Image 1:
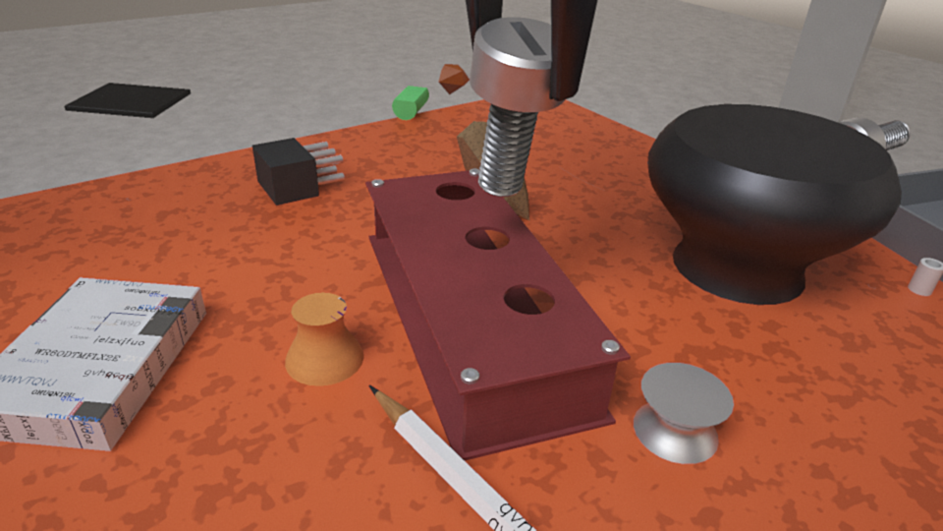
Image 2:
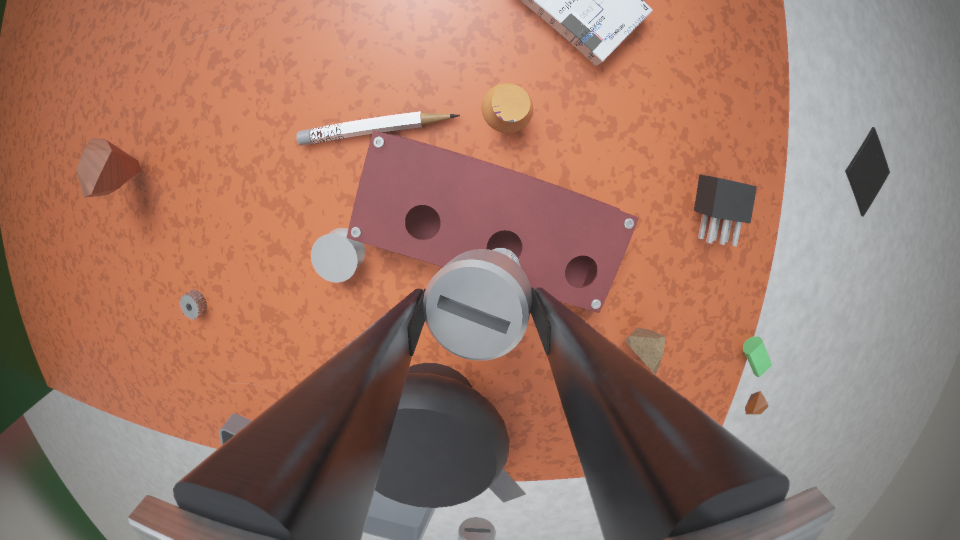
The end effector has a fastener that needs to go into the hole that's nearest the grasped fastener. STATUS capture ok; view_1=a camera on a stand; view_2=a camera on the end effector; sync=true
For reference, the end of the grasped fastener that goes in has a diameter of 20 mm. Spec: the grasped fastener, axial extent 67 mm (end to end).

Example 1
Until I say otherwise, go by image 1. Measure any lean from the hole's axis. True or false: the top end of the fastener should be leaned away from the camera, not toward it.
True
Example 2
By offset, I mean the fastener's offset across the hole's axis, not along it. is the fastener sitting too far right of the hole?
yes
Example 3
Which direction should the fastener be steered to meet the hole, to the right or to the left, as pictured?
It should be steered to the left.
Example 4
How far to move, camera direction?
1.2 mm away from the camera.
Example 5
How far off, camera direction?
1.2 mm too close to the camera.
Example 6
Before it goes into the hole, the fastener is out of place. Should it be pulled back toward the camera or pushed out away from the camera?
Pushed out
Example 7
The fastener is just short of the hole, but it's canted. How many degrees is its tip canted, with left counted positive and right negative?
+5°
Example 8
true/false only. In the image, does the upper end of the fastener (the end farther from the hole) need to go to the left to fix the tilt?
true
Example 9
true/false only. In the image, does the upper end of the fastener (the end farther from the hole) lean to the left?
false
